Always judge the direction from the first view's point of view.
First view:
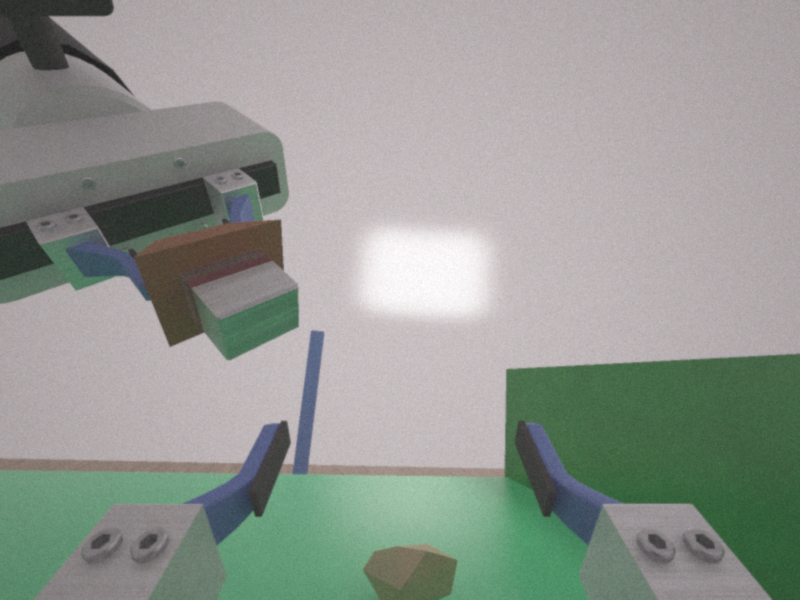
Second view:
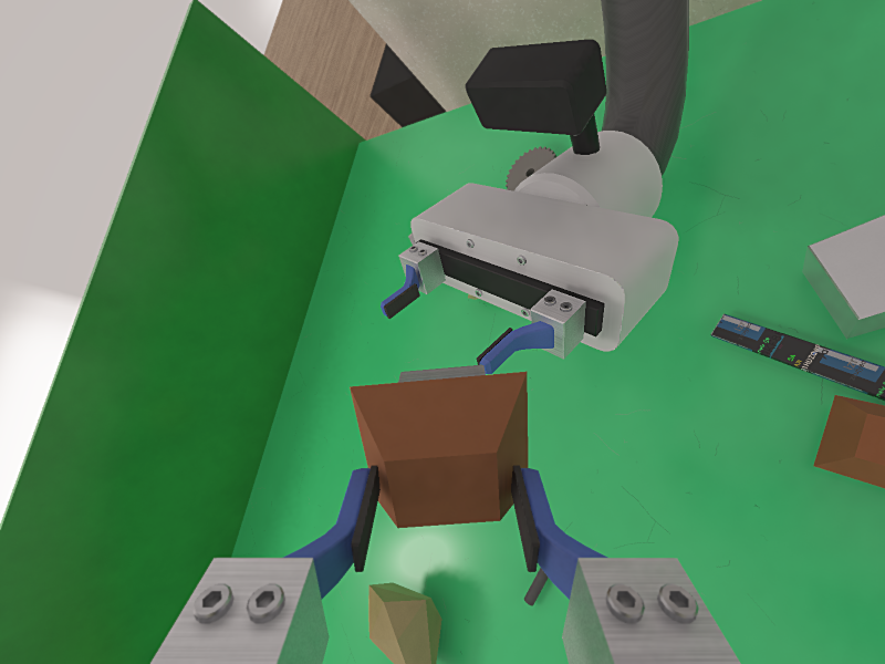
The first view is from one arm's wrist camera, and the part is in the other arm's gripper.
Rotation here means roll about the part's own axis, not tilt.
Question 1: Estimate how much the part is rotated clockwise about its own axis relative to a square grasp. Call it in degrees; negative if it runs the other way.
6
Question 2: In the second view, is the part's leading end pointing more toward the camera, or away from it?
away
